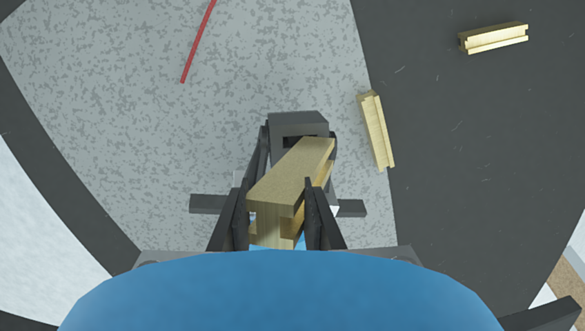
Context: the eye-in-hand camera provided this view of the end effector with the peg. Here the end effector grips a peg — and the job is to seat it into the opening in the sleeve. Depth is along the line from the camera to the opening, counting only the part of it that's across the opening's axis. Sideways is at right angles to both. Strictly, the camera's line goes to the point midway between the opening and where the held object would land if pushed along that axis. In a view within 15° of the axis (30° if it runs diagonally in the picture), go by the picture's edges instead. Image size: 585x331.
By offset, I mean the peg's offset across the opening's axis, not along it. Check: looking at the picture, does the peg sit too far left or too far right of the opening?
Too far right

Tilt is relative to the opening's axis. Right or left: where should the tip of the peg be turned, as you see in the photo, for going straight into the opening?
left

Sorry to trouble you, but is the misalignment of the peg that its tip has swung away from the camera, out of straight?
Yes

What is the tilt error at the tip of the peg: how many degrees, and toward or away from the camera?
12.4° away from the camera

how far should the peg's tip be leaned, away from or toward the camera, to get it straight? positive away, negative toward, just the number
-12.4°
